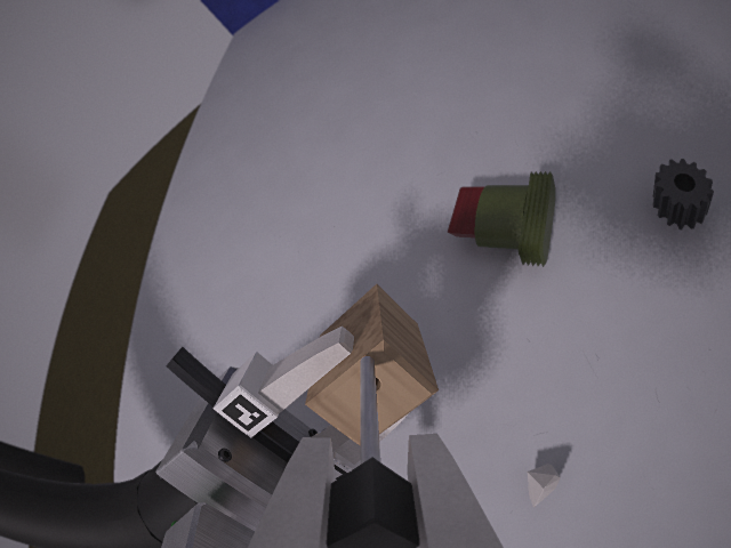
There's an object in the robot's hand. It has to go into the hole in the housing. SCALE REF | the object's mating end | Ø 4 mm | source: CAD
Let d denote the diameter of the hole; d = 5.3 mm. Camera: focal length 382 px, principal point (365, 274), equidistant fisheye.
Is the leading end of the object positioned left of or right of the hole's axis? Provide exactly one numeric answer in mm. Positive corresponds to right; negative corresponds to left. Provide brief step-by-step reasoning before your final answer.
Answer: Tip at (367, 362), hole at (371, 385)
Gap along the axis ≈ 0.3 mm
Pushed straight in, it lands at (367, 361)
Its miss has a component of 3.6 px left
Scale that way ≈ 3.52 px/mm
Offset = 3.6 / 3.52 = 1.0 mm
Answer: -1.0
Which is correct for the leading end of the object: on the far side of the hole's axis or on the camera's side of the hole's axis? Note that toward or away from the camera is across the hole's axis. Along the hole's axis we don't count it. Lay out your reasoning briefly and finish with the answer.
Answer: Tip at (367, 362), hole at (371, 385)
Gap along the axis ≈ 0.3 mm
Pushed straight in, it lands at (367, 361)
Its miss has a component of 23.7 px towards the camera
Scale that way ≈ 2.94 px/mm
Offset = 23.7 / 2.94 = 8.1 mm
Answer: Camera's side
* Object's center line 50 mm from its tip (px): (371, 505)
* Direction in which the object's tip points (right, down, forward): [-0.01, -0.30, 0.95]
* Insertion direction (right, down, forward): [-0.01, -0.30, 0.95]
